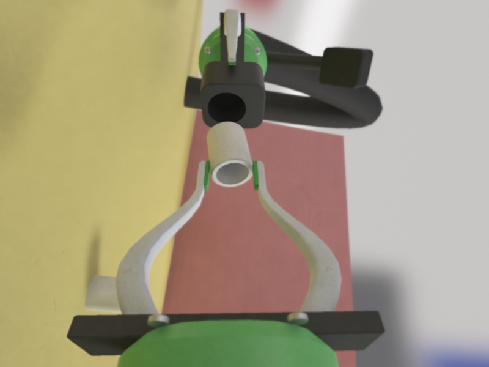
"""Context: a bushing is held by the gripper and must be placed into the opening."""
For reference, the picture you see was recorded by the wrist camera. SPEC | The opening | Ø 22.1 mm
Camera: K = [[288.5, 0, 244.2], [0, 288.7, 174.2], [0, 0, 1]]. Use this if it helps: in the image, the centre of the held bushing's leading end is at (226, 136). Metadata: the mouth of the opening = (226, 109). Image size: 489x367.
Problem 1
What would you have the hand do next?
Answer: Swing the bushing's rear end 8° left, pivoting on its leading end. Then push it straight in.
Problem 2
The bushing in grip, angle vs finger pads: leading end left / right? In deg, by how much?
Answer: Left, 8°
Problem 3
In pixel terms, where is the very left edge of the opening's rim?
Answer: (207, 108)
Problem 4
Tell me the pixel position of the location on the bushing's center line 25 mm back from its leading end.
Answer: (232, 172)
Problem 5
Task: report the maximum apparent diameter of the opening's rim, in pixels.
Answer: 39 px
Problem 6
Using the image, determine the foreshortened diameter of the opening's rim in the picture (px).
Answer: 31 px
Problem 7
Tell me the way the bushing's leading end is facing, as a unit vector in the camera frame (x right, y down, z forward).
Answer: [-0.16, -0.75, 0.64]
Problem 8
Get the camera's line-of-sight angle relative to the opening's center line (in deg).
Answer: 37°
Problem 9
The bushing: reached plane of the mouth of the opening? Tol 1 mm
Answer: No
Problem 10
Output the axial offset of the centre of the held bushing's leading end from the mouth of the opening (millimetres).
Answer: 23.0 mm
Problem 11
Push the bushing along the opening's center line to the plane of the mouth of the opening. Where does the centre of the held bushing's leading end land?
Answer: (226, 109)
